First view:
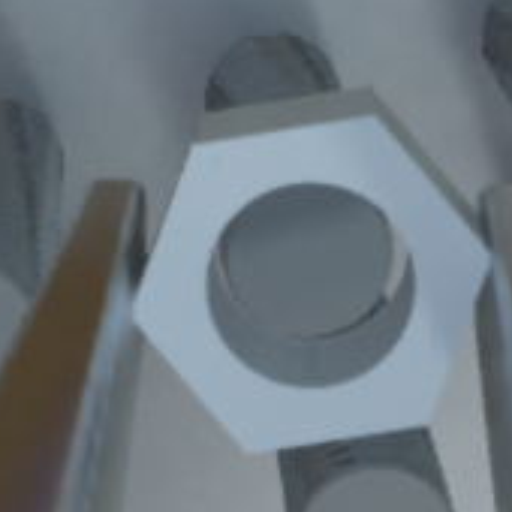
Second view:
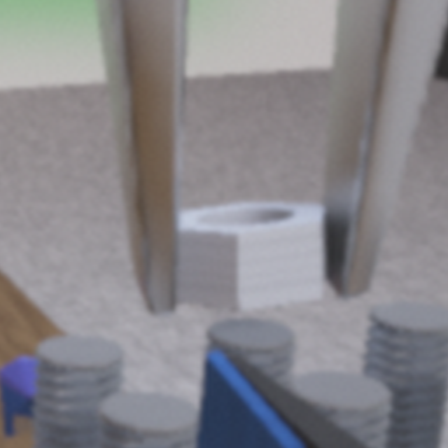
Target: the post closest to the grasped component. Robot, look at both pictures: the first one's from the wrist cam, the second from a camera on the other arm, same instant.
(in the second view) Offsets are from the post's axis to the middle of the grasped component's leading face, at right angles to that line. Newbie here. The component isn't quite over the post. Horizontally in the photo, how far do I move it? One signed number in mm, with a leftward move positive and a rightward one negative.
-1 mm
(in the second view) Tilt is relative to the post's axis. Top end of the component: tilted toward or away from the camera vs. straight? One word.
away
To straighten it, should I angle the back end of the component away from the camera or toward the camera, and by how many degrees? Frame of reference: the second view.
Toward the camera, 4 degrees
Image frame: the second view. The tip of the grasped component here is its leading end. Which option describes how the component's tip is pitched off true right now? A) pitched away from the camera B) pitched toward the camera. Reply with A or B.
B
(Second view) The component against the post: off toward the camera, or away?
away
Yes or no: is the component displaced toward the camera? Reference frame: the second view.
No
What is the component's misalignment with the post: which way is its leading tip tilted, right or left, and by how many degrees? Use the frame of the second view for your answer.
Right, 6 degrees
